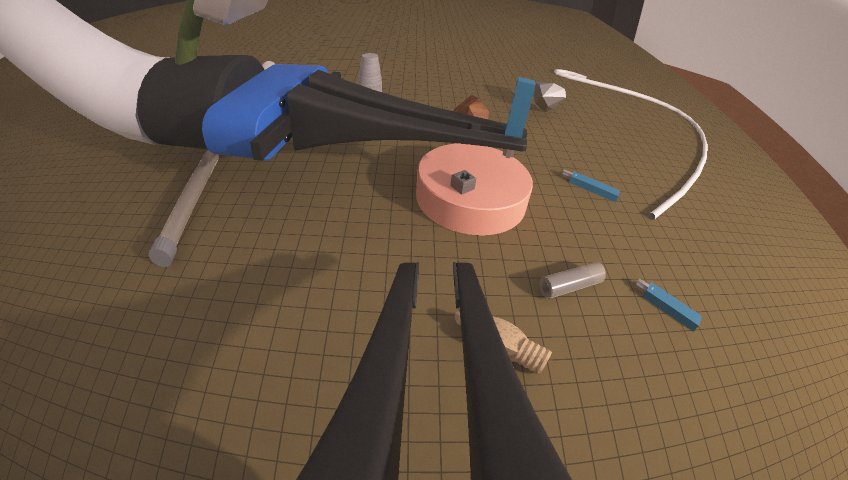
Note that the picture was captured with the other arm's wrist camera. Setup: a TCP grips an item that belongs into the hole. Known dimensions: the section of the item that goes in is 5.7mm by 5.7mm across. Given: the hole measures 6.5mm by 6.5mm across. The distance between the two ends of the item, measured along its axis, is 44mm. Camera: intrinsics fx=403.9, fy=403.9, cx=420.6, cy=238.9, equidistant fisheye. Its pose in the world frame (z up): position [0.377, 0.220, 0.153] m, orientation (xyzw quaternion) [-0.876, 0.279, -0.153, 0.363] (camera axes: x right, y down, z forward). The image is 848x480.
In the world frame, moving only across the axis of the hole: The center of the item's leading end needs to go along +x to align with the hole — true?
no

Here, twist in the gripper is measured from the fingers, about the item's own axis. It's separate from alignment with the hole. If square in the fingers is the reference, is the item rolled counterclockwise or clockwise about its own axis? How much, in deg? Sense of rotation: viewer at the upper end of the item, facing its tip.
Hard to tell from this view: probably between 36.0° clockwise and 5.0° counterclockwise. A closer look or another angle would help.

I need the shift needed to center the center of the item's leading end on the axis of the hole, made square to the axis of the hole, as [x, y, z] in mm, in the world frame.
[-14.8, 15.0, 0.0]

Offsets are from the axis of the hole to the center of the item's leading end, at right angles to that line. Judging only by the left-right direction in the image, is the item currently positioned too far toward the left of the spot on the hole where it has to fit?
No

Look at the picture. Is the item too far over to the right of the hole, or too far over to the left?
right

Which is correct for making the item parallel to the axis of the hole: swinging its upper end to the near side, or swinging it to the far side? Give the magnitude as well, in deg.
far side, 1.8°
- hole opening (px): (464, 175)
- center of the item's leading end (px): (507, 155)
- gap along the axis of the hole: 17.3 mm
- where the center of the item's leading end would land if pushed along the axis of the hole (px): (501, 181)
